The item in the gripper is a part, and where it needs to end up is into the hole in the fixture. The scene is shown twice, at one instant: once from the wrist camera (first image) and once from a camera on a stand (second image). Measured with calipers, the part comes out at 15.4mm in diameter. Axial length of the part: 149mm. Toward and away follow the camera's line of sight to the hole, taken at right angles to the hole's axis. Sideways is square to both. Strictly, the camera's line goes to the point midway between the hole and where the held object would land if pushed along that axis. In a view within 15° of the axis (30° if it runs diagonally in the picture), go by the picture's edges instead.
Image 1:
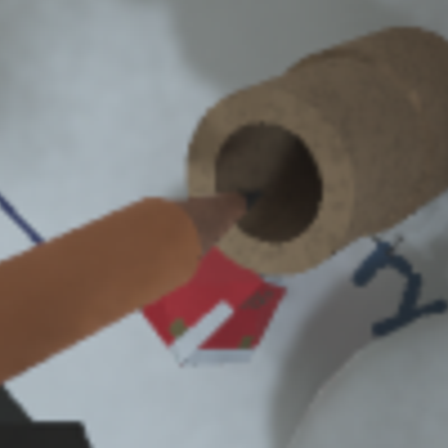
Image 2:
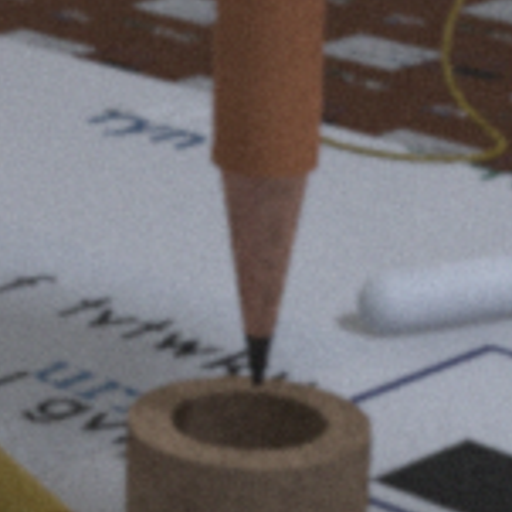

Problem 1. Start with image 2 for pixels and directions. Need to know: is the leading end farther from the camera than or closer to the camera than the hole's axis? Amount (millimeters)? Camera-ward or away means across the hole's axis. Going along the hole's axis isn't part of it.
0.5 mm closer

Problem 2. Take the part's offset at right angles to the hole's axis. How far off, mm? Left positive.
-1.0 mm
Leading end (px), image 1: (258, 193)
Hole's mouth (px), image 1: (267, 183)
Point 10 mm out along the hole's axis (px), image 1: (241, 196)
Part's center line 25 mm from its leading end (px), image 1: (188, 228)
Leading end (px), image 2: (257, 385)
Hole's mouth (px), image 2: (248, 420)
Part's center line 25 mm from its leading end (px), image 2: (262, 222)
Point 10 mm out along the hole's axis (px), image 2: (250, 356)
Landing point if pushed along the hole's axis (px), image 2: (256, 421)
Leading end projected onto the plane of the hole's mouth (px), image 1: (272, 186)
